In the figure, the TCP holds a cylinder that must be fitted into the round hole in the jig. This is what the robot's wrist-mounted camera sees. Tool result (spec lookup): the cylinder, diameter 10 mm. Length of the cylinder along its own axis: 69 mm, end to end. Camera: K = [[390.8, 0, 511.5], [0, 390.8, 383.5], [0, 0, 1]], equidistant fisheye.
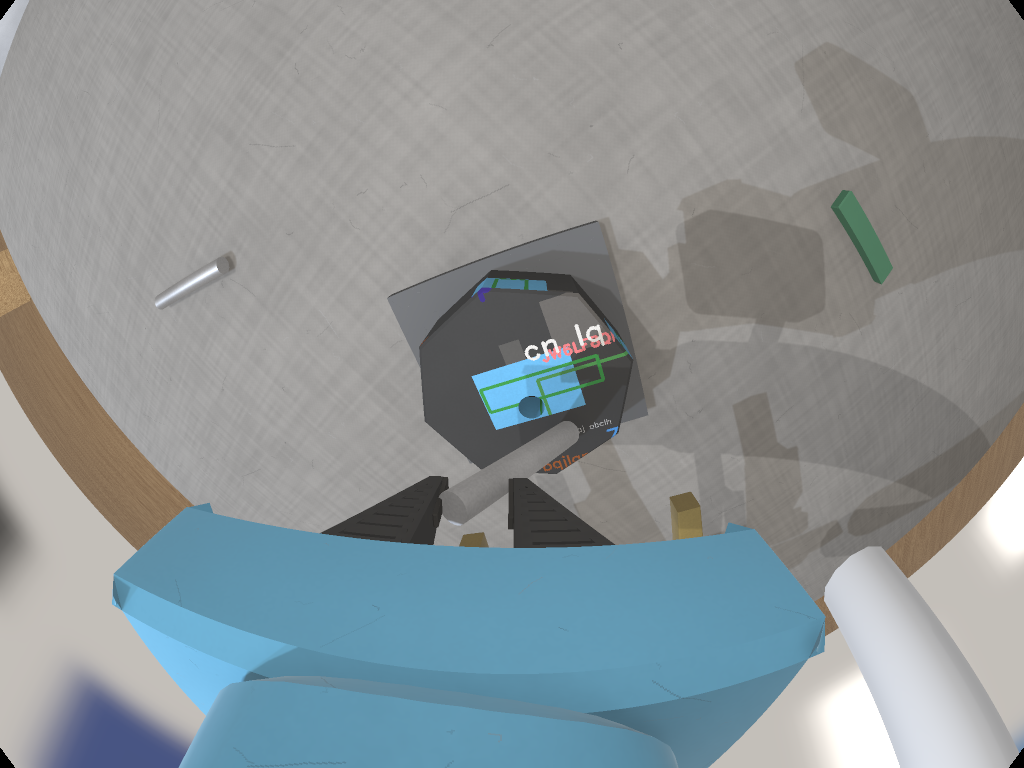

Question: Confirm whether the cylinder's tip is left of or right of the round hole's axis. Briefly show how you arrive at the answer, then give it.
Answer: Tip at (567, 432), round hole at (531, 407)
Gap along the axis ≈ 2.9 mm
Pushed straight in, it lands at (567, 428)
Its miss has a component of 34.4 px right
Scale that way ≈ 2.5 px/mm
Offset = 34.4 / 2.5 = 13.8 mm
=> right
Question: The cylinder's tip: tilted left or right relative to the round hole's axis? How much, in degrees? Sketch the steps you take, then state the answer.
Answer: Tip at (567, 432)
50 mm back along its center line: (495, 481)
If it were straight, that would be at (578, 527)
The difference has a component of 80.8 px left
At about 3.37 px/mm, that's 80.8 / 3.37 = 24.0 mm
Its tail end leans asin(24.0 / 50) = 29° that way, so its tip points right
=> right, 29 degrees
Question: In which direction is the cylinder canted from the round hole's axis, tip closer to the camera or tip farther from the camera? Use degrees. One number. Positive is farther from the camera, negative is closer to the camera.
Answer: +18
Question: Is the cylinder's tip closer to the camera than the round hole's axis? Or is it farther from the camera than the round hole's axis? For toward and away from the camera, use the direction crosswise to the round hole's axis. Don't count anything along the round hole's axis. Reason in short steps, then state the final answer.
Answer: Tip at (567, 432), round hole at (531, 407)
Gap along the axis ≈ 2.9 mm
Pushed straight in, it lands at (567, 428)
Its miss has a component of 23.7 px farther from the camera
Scale that way ≈ 2.1 px/mm
Offset = 23.7 / 2.1 = 11.3 mm
=> farther
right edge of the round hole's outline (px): (544, 406)
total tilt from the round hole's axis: 33 degrees
